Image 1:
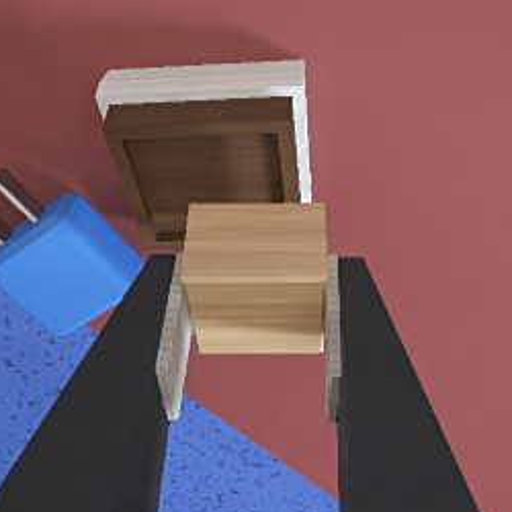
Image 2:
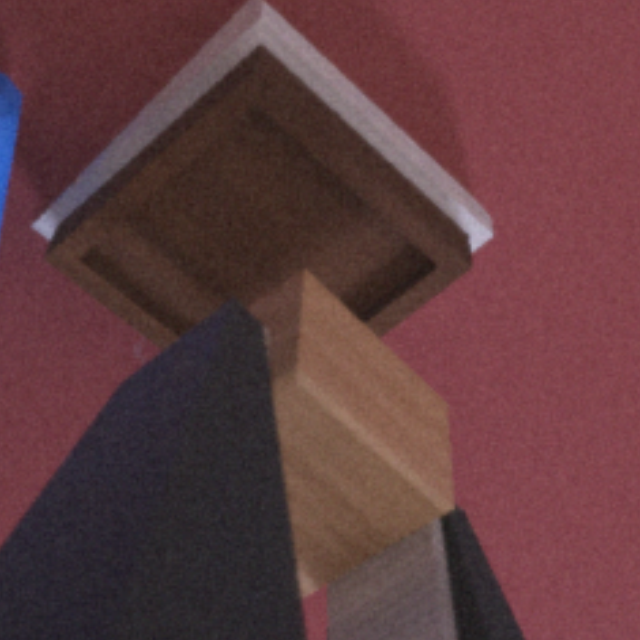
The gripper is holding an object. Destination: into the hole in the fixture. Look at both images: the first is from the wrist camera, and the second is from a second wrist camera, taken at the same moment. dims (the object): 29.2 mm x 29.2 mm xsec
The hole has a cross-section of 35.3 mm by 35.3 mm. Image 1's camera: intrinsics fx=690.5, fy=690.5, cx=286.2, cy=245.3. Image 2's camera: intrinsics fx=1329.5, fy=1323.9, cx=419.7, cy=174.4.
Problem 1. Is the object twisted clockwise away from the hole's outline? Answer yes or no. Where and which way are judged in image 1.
Yes
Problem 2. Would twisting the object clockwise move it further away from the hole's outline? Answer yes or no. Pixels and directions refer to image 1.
Yes
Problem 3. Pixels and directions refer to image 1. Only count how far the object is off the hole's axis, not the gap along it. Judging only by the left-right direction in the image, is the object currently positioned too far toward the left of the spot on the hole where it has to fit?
No
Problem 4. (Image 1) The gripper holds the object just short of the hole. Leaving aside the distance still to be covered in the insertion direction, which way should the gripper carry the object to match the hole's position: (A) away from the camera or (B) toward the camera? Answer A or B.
B
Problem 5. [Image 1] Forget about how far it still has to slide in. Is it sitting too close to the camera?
No
